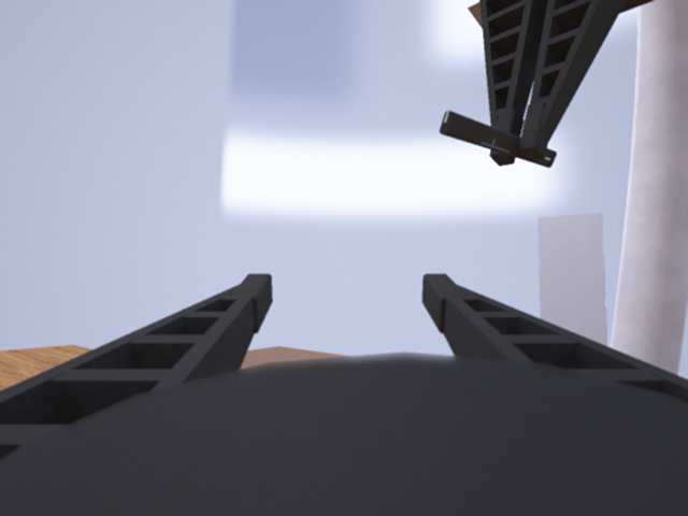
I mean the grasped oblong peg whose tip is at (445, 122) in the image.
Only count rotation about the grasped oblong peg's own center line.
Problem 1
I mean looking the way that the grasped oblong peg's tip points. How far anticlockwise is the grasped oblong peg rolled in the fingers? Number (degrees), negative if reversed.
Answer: 22.1
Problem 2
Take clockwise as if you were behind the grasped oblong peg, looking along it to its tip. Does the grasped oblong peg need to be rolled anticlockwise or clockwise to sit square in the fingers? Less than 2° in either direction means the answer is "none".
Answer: clockwise
